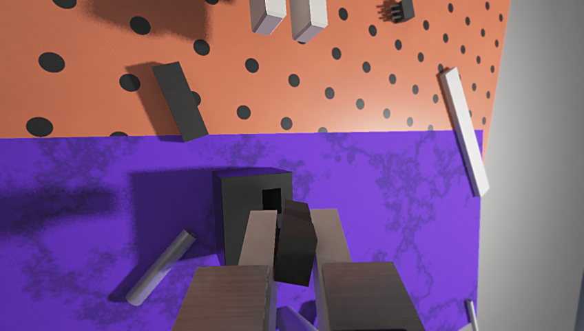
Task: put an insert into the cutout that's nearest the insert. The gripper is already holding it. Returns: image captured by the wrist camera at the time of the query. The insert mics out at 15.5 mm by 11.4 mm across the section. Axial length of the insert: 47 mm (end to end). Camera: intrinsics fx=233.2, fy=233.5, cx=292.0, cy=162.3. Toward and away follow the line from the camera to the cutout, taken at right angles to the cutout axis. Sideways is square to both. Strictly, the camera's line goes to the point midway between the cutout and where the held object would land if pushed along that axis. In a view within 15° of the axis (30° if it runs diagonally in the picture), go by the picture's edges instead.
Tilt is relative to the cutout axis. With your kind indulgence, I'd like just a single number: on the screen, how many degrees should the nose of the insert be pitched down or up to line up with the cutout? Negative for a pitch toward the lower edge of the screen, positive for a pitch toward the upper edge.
-14.3°

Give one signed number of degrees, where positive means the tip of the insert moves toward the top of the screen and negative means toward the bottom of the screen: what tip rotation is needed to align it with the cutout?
-14.3

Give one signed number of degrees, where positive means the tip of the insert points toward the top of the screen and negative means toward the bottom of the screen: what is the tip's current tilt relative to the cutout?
14.3

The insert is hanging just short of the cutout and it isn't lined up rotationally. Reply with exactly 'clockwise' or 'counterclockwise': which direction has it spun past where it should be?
clockwise

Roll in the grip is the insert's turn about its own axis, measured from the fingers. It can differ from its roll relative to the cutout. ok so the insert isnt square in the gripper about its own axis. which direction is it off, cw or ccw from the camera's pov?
cw

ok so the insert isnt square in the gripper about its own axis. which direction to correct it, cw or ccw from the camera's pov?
ccw

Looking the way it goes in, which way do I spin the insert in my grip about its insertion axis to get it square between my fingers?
Counterclockwise

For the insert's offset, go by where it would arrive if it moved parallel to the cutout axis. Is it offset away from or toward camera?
Away

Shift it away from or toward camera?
Toward

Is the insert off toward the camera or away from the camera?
away from the camera

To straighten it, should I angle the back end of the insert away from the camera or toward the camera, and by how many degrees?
Away from the camera, 21.5 degrees

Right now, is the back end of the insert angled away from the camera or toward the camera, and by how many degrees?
Toward the camera, 21.5 degrees
